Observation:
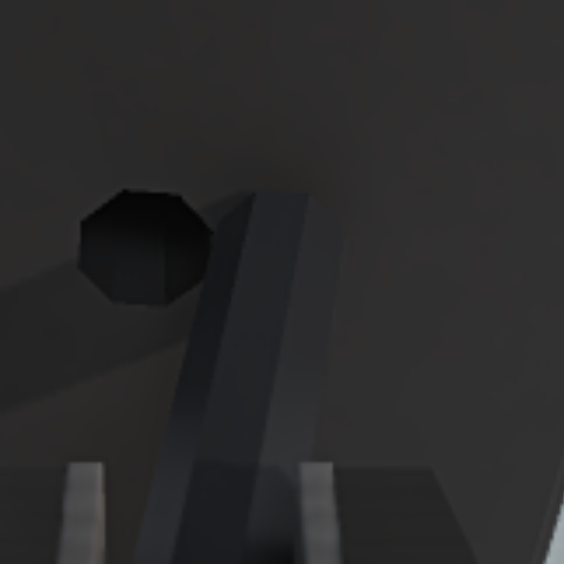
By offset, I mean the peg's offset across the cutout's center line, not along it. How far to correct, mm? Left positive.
8.5 mm

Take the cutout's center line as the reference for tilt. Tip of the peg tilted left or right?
Right

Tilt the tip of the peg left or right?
Left
